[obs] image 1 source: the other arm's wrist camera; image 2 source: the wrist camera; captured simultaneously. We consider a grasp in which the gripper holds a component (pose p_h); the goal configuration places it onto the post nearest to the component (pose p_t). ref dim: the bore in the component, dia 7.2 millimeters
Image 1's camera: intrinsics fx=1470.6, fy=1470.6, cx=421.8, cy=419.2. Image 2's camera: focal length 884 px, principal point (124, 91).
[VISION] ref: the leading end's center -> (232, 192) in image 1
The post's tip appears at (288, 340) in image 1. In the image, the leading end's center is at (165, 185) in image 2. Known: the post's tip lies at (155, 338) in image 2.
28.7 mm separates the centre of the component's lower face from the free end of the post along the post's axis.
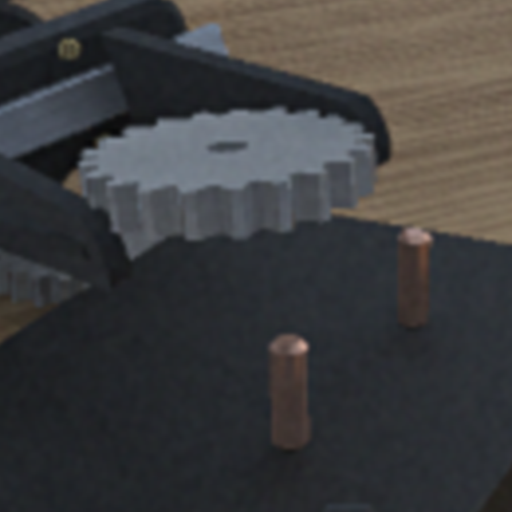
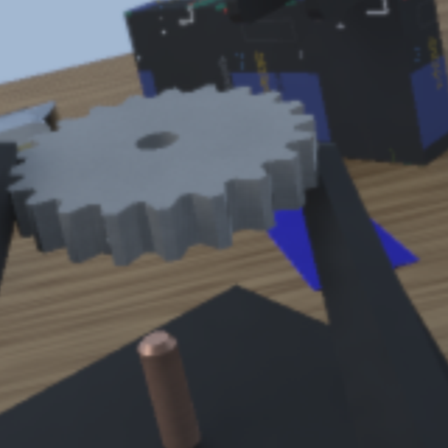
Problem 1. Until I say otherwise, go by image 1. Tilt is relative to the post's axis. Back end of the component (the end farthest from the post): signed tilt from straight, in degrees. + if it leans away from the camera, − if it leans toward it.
2°
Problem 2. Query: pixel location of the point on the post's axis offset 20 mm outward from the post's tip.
(286, 237)
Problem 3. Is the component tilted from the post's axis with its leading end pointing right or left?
right
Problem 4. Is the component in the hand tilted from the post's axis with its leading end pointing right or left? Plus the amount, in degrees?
right, 4 degrees
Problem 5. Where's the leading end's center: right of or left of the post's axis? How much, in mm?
left, 9.1 mm
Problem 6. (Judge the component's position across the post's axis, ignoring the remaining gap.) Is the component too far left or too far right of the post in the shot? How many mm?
Left, 9.1 mm
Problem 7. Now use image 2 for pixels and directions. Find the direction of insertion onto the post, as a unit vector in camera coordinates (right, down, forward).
[0.24, 0.94, 0.23]
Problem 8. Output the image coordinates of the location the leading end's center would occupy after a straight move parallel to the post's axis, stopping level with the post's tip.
(203, 340)
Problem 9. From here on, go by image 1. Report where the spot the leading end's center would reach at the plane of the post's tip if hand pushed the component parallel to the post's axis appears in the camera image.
(238, 342)
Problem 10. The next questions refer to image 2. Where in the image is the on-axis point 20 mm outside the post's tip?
(129, 235)
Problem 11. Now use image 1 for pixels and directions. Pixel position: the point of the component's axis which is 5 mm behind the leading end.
(229, 164)
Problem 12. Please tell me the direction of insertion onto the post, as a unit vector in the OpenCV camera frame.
[-0.03, 0.88, 0.47]
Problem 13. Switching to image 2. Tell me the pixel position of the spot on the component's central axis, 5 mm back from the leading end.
(160, 158)
